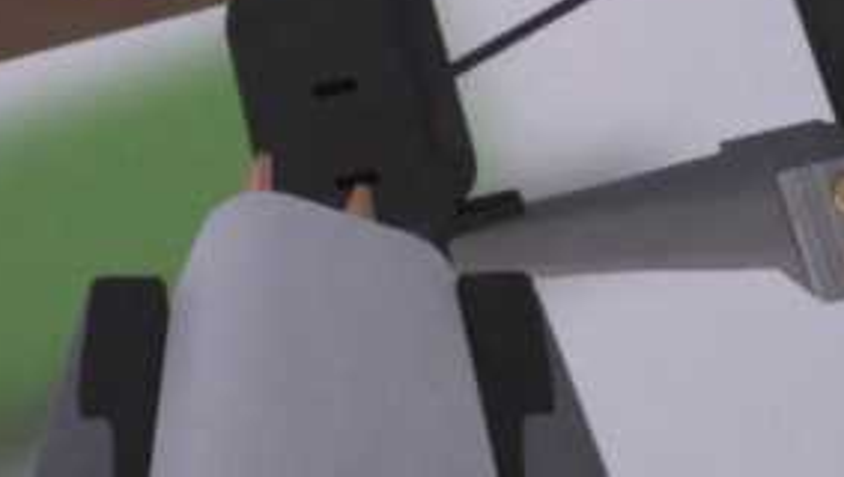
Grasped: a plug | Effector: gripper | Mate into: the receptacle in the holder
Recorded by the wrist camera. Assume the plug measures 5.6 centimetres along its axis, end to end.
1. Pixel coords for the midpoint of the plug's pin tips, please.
(305, 188)
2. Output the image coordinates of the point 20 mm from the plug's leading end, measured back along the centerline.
(311, 314)
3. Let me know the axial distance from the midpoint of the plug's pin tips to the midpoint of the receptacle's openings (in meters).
0.0213
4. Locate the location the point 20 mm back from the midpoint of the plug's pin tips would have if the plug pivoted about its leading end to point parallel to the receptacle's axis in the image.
(240, 233)
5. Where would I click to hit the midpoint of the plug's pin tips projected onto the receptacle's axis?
(292, 166)
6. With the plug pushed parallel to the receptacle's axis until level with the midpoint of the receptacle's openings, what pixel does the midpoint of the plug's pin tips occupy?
(357, 152)
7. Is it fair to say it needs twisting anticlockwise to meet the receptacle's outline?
No
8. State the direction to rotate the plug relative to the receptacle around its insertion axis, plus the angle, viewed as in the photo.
clockwise, 50°
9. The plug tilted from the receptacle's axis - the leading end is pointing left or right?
left
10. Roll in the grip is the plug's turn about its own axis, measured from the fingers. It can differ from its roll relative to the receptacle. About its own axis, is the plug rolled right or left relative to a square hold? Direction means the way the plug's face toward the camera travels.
right
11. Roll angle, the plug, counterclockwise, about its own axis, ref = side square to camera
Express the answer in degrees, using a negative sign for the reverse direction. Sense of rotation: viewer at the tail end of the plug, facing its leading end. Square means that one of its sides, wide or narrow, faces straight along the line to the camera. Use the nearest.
-23
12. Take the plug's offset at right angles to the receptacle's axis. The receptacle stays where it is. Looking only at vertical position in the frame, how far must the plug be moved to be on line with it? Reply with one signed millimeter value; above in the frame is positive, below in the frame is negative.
+2.4 mm
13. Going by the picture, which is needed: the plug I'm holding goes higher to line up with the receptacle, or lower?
higher
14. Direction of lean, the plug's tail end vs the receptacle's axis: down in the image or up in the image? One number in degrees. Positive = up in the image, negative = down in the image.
-24
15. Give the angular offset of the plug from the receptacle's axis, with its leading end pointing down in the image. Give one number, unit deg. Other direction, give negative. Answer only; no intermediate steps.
-24
